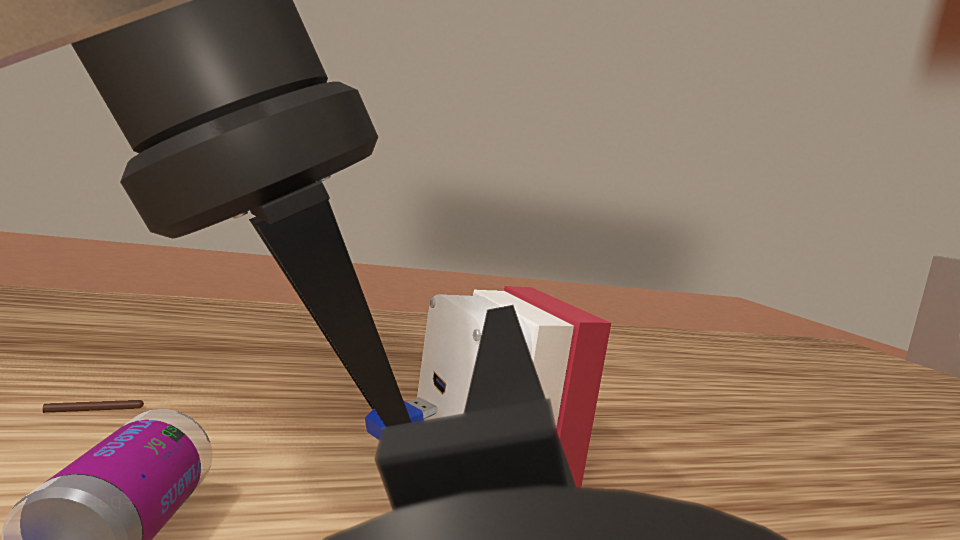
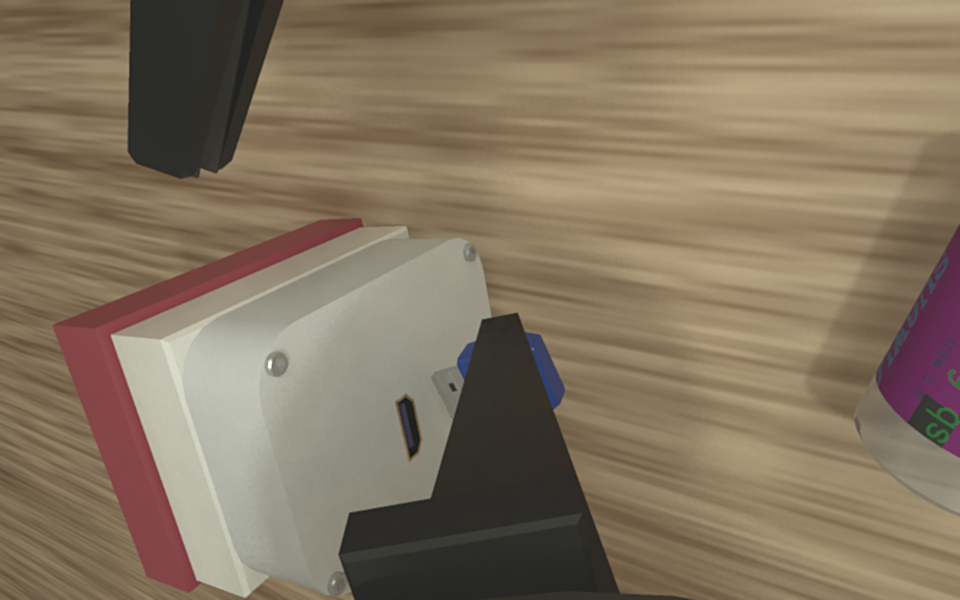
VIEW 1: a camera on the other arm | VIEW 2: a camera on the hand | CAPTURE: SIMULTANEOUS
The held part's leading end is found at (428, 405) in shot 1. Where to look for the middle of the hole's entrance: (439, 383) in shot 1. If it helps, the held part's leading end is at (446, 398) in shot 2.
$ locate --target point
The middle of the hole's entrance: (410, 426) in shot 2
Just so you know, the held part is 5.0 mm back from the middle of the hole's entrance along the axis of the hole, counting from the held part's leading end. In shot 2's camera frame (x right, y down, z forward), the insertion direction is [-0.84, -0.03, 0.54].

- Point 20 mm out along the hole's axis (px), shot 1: (396, 385)
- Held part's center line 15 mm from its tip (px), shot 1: (399, 418)
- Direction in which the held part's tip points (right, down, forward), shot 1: [0.76, -0.22, 0.61]
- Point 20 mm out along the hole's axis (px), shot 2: (482, 437)
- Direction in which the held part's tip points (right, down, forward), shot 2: [-0.86, 0.29, 0.41]
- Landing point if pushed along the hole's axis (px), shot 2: (429, 395)
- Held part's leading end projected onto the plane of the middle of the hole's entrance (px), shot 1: (439, 405)

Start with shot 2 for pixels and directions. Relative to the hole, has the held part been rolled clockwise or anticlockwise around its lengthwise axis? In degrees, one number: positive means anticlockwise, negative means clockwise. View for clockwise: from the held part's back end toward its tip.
4

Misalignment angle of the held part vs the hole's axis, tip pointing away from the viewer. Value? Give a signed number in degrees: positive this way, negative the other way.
-3

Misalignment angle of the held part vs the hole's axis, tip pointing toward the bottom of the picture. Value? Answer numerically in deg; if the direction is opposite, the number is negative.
20

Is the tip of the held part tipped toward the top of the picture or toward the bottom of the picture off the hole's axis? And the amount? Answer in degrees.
20 deg down

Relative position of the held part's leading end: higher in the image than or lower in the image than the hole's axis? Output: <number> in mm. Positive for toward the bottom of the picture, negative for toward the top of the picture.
-8

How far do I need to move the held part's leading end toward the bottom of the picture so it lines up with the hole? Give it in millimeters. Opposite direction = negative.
8

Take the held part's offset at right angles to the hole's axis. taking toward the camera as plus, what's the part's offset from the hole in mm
-6 mm

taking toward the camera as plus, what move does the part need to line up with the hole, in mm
+6 mm
